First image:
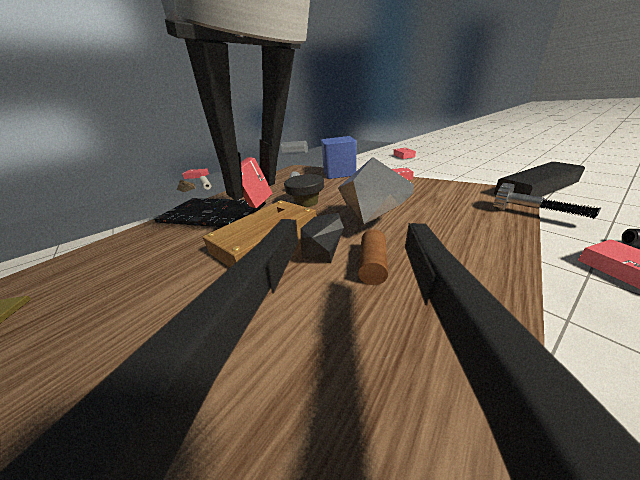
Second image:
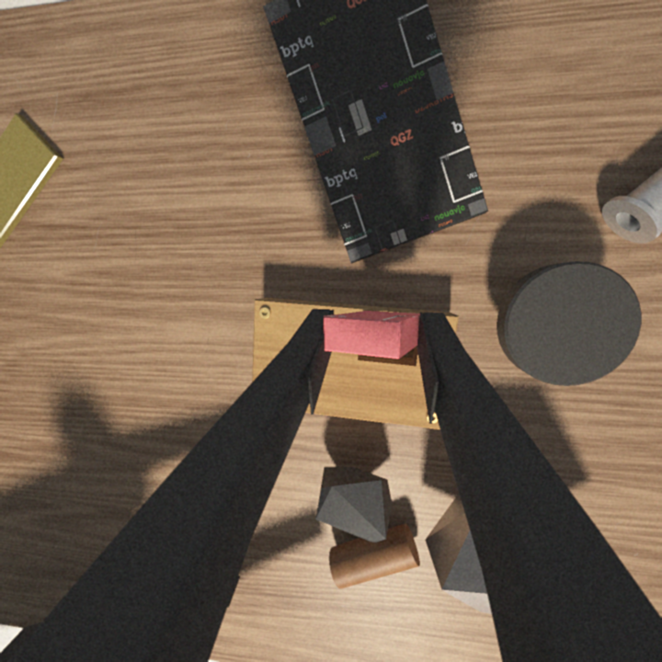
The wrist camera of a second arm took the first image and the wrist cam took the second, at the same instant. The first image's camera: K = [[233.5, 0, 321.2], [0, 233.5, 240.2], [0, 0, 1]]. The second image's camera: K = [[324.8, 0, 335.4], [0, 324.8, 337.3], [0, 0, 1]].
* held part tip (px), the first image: [261, 200]
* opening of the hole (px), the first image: [270, 213]
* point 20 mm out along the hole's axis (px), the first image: [266, 192]
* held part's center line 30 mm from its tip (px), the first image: [245, 172]
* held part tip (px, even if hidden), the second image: [393, 325]
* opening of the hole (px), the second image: [388, 349]
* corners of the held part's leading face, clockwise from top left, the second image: [366, 311], [423, 314], [421, 339], [365, 335]
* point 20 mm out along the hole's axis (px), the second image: [389, 359]
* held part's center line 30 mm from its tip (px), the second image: [367, 333]
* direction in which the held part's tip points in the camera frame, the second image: [0.41, -0.12, 0.90]
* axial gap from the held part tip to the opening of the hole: 10.4 mm
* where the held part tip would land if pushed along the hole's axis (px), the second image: [392, 322]
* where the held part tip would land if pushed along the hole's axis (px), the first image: [263, 210]

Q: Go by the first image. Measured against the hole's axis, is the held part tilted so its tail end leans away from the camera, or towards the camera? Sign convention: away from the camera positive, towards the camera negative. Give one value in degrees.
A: -9.0

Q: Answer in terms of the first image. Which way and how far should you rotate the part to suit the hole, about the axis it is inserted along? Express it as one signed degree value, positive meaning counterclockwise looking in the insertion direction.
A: -2.9°

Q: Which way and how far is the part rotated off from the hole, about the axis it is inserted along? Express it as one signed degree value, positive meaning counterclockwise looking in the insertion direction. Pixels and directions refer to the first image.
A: +2.9°

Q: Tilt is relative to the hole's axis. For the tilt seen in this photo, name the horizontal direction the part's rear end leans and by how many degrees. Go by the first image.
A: Left, 13.8°

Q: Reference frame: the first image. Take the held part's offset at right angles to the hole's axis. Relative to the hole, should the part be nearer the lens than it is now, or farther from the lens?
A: Nearer

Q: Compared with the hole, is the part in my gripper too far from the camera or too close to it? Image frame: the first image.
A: It's too far from the camera.

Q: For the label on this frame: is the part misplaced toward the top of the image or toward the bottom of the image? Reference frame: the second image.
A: Top

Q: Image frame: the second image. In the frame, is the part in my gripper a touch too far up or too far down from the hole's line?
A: up
